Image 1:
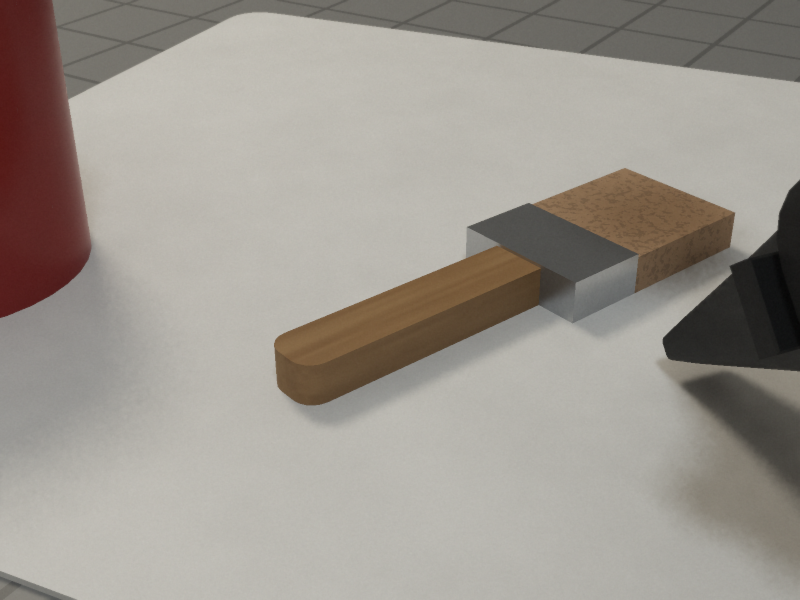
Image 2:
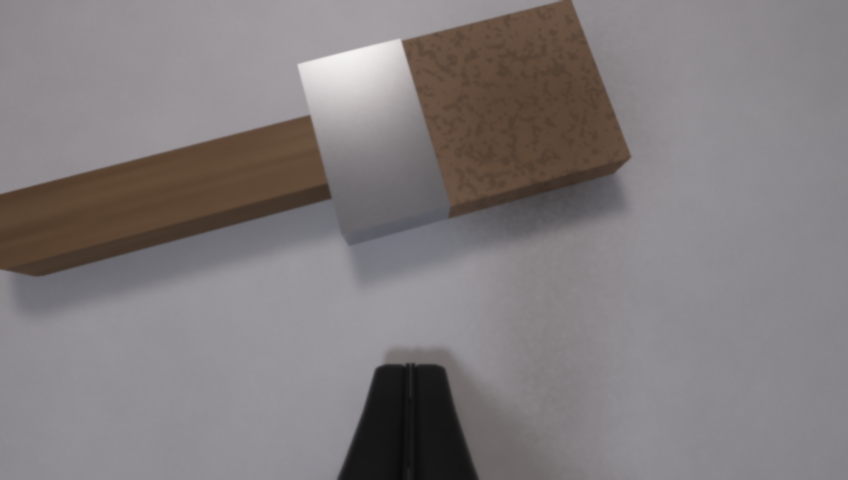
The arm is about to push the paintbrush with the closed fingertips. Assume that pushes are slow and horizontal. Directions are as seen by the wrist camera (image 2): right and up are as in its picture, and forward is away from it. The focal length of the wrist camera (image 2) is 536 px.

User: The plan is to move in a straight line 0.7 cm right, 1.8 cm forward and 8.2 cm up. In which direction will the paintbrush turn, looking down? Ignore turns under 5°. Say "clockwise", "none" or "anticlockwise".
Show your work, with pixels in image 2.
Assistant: The push goes from [410, 370] to [437, 38].
In image 2, it goes mostly up.
The center of mass is at [352, 149].
The push's line passes right of the center of mass.
Pushing up, right of the center of mass, turns it counterclockwise.
Answer: anticlockwise
